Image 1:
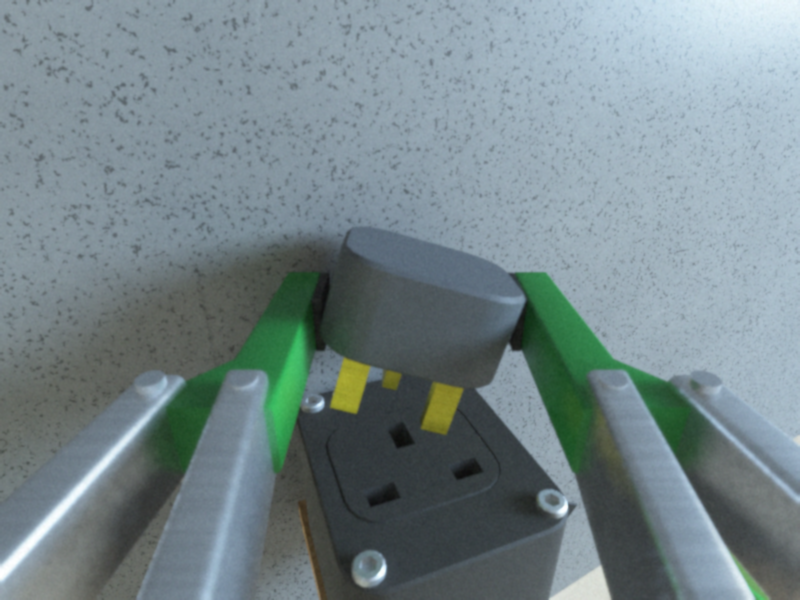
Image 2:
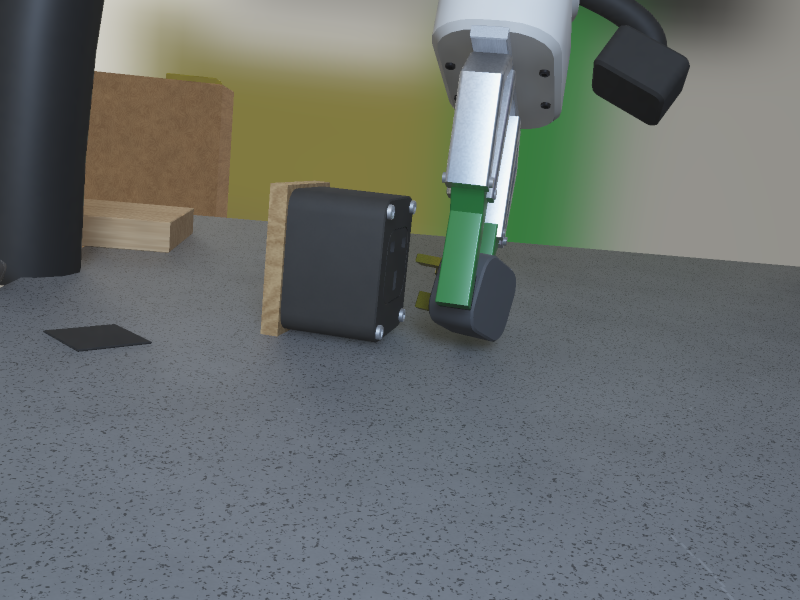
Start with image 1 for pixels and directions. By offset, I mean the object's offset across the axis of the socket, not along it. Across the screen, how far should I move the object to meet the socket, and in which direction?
5.6 mm to the right
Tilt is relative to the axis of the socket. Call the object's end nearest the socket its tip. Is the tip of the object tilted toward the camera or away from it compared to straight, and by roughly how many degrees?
Toward the camera, 7°
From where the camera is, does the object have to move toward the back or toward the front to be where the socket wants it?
front
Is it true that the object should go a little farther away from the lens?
No
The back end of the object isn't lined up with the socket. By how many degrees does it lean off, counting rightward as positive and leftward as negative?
+16°
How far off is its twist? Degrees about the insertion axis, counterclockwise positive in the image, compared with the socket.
-21
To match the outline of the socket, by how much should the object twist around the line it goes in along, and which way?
Anticlockwise, 21°.
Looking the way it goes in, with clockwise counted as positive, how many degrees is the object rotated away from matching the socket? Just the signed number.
+21
